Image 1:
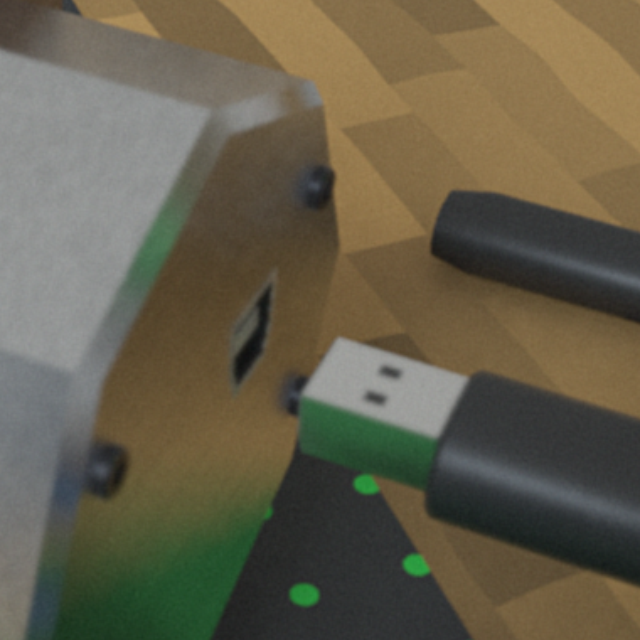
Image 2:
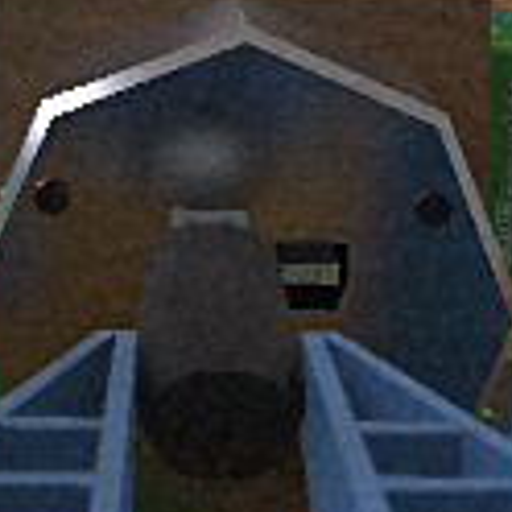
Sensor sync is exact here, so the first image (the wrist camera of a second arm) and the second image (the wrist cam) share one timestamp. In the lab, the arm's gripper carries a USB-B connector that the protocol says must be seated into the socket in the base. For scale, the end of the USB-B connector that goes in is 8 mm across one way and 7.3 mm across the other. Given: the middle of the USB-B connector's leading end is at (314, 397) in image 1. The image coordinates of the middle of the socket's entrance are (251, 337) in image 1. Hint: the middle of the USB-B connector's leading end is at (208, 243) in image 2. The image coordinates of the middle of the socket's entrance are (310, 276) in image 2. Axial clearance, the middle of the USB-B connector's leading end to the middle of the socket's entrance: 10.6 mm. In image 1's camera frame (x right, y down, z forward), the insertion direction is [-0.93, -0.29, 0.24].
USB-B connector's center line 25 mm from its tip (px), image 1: (604, 490)
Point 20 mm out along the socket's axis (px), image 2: (326, 331)
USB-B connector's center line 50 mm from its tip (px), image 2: (221, 413)
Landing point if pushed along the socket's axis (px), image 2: (206, 218)
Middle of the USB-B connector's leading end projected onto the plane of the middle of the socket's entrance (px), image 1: (198, 360)

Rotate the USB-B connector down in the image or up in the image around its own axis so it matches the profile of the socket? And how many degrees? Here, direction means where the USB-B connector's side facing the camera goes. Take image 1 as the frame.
Up, 1 deg

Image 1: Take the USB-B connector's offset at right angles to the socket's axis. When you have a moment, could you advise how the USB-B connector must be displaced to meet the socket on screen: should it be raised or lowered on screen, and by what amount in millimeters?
Raised, 3.3 mm

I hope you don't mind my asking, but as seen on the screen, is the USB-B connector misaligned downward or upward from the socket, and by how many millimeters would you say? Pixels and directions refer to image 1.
Downward, 3.3 mm

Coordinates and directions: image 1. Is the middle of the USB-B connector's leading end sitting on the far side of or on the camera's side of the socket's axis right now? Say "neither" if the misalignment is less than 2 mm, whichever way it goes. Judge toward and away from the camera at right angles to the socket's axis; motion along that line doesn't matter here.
Camera's side

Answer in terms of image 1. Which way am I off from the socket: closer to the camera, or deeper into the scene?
Closer to the camera.

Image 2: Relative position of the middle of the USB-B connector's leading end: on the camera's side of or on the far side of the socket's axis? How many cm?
Camera's side, 0.86 cm

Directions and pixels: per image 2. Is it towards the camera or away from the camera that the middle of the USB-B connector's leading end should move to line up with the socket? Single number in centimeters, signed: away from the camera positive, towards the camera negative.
0.86
